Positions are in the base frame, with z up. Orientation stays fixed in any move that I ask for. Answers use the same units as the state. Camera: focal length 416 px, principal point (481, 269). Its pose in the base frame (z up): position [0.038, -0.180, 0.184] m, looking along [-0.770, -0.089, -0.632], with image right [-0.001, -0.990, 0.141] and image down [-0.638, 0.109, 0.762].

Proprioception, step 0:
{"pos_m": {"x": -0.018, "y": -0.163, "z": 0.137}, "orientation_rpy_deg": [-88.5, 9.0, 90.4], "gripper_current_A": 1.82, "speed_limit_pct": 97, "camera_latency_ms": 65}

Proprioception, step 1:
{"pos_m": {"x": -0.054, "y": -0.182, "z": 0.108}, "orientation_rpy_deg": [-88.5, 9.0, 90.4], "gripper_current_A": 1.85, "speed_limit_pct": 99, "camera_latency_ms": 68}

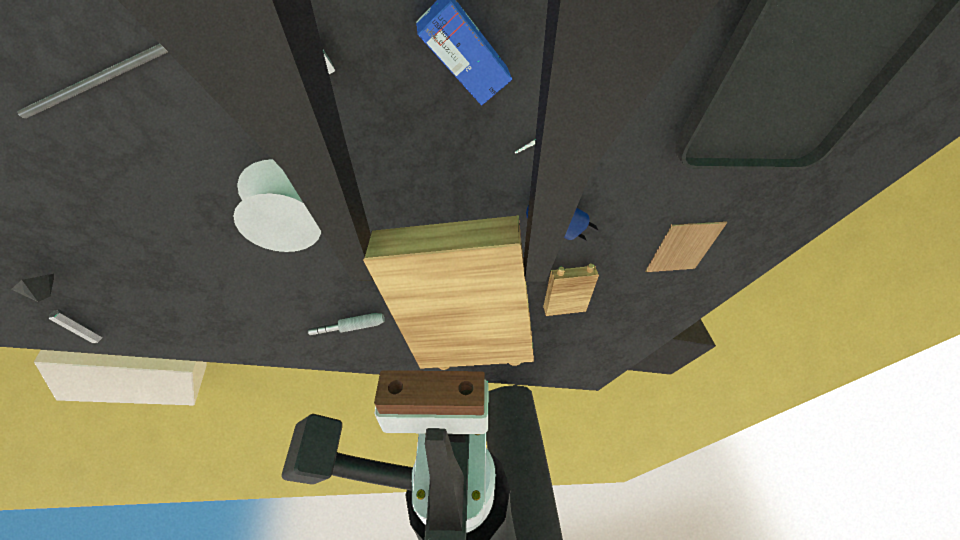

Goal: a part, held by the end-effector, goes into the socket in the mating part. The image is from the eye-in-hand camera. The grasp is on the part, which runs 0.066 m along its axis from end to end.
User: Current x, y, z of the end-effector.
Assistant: {"x": -0.054, "y": -0.182, "z": 0.108}
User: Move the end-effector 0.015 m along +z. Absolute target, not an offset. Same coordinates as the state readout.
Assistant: {"x": -0.054, "y": -0.182, "z": 0.123}
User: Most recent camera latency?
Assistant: 68 ms
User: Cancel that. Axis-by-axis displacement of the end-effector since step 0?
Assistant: {"x": -0.036, "y": -0.019, "z": -0.029}
